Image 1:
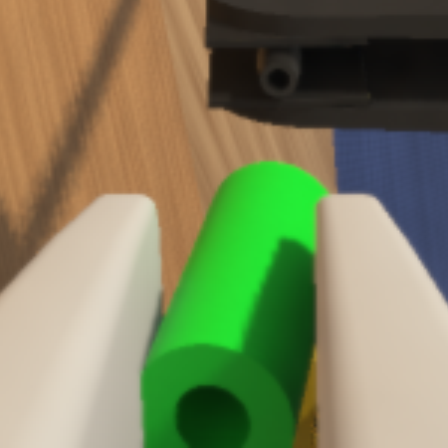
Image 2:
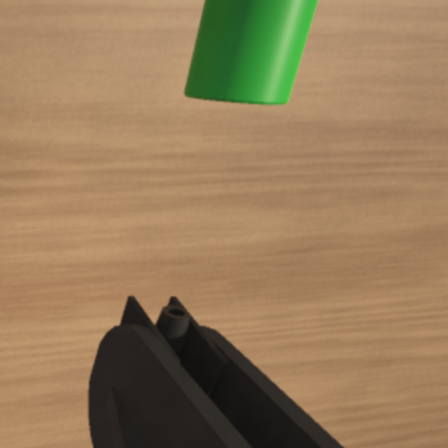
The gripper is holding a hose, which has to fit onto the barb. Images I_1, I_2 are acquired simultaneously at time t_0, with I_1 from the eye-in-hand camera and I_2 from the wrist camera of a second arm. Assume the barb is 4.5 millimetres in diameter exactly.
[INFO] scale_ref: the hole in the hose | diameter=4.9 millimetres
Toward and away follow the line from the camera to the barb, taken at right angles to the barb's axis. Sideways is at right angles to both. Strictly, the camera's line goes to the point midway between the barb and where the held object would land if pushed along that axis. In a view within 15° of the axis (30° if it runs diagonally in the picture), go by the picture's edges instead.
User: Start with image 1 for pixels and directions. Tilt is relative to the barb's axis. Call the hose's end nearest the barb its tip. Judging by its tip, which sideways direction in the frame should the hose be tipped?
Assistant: Left
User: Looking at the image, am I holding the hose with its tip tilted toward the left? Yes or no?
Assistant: No
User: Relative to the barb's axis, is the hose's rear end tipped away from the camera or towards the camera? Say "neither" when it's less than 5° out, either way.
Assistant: neither
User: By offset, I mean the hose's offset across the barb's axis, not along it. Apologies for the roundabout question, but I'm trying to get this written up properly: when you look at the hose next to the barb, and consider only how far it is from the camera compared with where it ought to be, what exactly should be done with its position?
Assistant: Move it closer to the camera
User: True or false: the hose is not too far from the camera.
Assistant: False
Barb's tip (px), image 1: x=278, y=79
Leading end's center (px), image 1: x=275, y=221
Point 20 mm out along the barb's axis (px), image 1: x=275, y=171
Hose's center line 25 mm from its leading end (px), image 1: x=218, y=400
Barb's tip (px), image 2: x=176, y=311
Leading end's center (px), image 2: x=233, y=100
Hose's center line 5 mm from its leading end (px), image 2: x=247, y=49
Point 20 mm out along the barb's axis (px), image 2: x=226, y=157
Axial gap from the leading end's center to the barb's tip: 26 mm
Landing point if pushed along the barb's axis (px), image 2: x=166, y=311
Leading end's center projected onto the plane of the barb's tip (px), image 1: x=279, y=93
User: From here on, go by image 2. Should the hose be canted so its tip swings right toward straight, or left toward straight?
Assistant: Left
